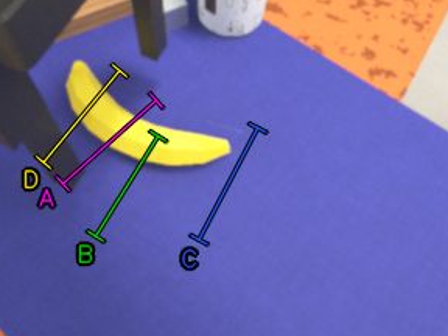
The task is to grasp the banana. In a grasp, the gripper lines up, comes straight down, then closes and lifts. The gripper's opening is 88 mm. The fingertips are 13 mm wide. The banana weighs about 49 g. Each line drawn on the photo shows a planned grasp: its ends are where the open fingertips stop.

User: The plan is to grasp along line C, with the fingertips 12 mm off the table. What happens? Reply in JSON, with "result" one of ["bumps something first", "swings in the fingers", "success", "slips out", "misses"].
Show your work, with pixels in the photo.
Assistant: Open fingertips: [199, 239] and [257, 128]
Way in: clear.
Between the pads: nothing. They close 10 mm to the side of it.
Answer: {"result": "misses"}
